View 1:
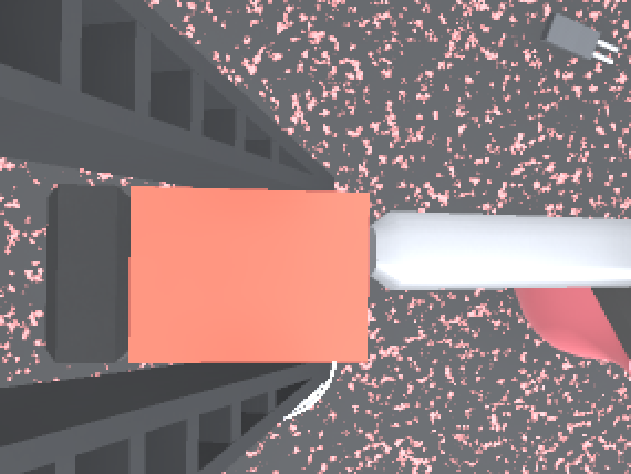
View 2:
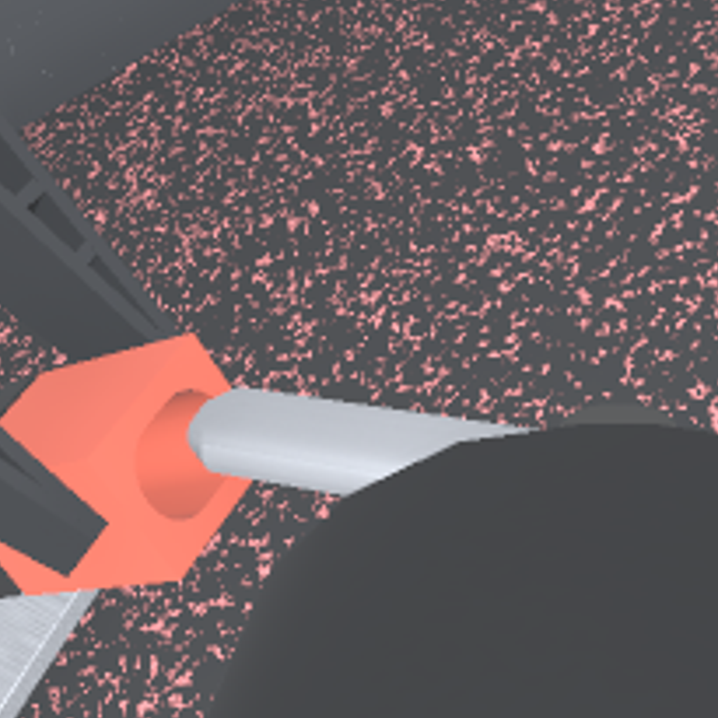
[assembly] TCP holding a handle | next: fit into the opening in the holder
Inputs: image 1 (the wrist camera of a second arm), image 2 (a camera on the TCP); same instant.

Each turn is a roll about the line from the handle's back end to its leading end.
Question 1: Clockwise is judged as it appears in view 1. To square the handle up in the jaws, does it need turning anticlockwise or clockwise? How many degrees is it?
Anticlockwise, 20°
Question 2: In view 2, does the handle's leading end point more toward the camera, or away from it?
Away
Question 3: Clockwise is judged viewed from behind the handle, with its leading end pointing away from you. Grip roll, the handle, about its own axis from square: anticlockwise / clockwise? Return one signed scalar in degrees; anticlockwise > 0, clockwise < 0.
20
